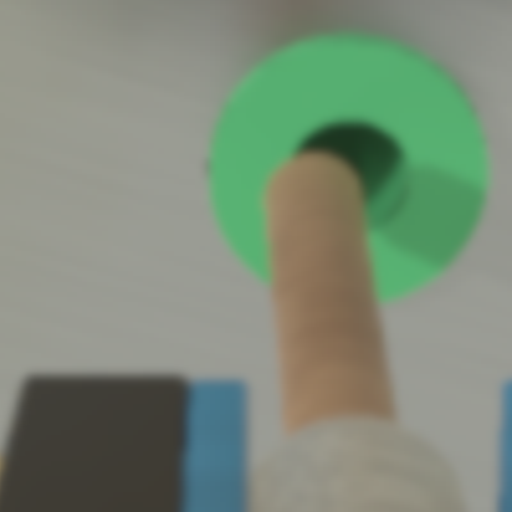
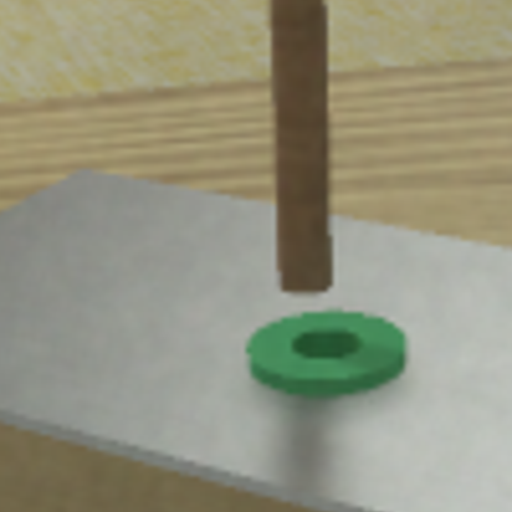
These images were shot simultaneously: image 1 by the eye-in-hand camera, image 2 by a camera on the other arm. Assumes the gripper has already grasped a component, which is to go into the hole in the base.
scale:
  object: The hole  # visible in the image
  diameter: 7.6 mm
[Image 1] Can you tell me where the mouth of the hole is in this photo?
[348, 178]
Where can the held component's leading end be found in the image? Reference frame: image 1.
[312, 199]
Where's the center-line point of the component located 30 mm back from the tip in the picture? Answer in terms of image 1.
[339, 415]
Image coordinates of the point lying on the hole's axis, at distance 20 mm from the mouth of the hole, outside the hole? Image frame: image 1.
[361, 307]
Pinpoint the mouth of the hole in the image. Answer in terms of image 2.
[327, 344]
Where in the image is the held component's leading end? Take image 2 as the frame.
[305, 284]
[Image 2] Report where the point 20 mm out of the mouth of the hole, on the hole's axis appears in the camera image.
[319, 168]
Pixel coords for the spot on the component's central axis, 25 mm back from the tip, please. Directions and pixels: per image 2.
[299, 59]
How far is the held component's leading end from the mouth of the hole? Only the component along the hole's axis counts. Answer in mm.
6.3 mm
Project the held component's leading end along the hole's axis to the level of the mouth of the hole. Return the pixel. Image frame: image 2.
[307, 338]
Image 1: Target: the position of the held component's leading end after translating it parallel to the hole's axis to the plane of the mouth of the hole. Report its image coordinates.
[310, 161]
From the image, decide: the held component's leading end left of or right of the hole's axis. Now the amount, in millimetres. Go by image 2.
left, 2.0 mm
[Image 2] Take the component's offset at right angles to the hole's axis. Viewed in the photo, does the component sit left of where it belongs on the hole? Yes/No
Yes
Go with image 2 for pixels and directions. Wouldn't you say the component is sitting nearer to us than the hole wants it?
No
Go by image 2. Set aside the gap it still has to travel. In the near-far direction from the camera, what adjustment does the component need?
Move it nearer the camera.
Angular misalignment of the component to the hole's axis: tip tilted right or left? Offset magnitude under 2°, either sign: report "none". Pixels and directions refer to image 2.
none
